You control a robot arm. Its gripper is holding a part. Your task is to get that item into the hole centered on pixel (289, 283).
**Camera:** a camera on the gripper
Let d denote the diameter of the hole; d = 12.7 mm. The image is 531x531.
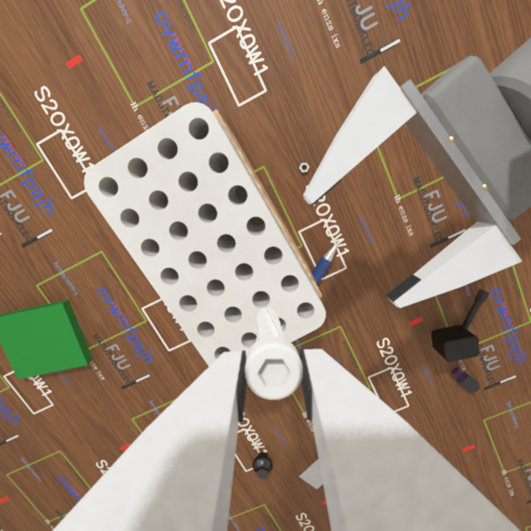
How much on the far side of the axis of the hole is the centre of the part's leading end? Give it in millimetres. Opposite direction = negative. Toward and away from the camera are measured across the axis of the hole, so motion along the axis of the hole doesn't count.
3.4
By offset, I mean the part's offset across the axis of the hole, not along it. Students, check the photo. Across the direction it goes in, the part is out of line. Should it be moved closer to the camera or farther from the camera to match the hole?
Closer
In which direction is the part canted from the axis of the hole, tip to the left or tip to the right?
Left
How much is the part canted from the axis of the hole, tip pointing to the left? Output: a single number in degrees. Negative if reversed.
3
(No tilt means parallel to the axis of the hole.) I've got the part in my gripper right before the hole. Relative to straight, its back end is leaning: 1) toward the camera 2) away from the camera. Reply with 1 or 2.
1
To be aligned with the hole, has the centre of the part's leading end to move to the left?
No
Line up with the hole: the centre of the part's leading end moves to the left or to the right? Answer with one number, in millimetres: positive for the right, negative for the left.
15.9
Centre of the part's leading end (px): (267, 317)
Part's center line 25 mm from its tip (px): (268, 329)
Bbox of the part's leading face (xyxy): [257, 307, 277, 327]
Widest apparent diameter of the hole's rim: 18 px
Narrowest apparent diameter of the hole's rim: 17 px
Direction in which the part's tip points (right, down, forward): [-0.02, -0.07, 1.00]
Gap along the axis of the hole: 45.3 mm
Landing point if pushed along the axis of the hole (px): (267, 290)
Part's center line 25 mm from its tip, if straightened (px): (267, 338)
